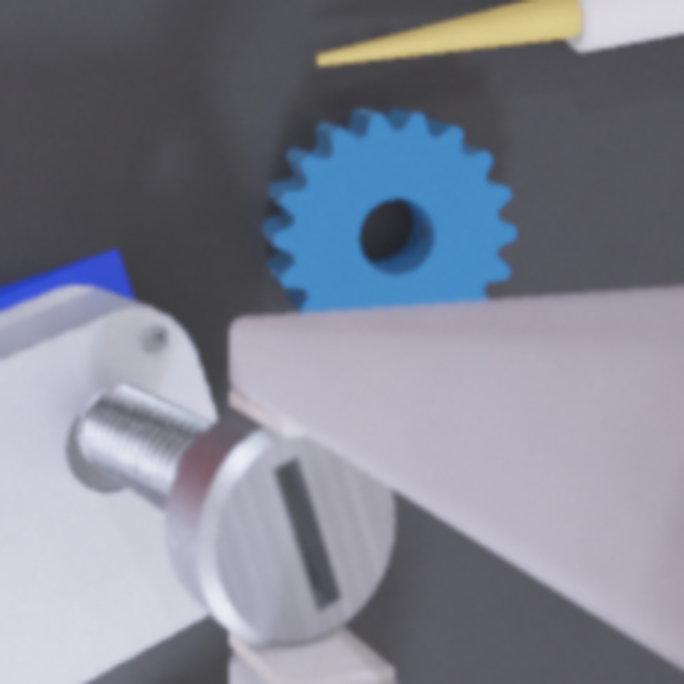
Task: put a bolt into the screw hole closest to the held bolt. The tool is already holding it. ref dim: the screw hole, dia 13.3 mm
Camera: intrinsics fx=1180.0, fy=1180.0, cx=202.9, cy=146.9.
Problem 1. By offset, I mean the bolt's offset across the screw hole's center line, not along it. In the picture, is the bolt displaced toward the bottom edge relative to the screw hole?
No
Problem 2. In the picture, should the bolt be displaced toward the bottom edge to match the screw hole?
Yes
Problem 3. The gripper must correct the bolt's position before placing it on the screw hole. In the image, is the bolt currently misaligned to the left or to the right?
To the left
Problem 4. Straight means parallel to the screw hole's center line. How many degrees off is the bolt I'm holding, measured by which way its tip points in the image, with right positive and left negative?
-4°
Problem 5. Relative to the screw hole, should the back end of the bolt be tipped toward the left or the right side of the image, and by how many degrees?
Toward the left side, 4 degrees
